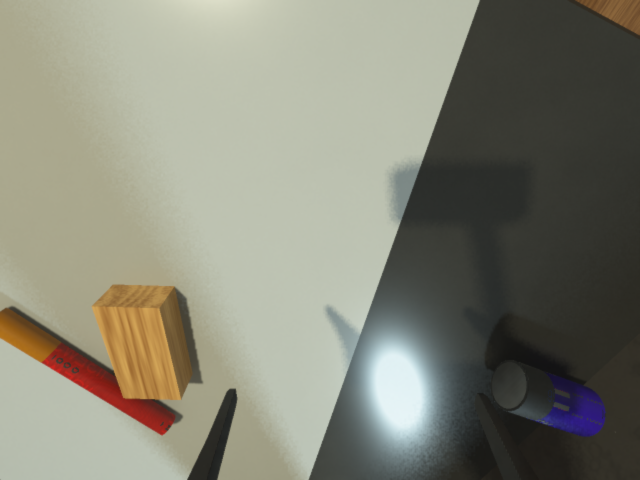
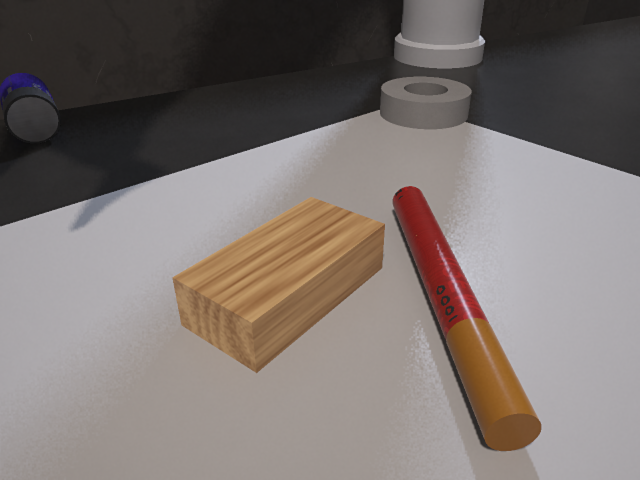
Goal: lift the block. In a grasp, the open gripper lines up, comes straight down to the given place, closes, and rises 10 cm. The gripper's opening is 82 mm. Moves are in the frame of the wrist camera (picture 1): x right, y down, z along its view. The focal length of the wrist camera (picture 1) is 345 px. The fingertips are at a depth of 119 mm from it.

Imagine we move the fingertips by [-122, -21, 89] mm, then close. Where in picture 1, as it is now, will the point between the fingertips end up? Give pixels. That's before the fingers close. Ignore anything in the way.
[137, 294]

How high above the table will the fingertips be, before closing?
13 mm

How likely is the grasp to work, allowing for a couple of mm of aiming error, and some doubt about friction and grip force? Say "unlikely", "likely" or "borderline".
borderline
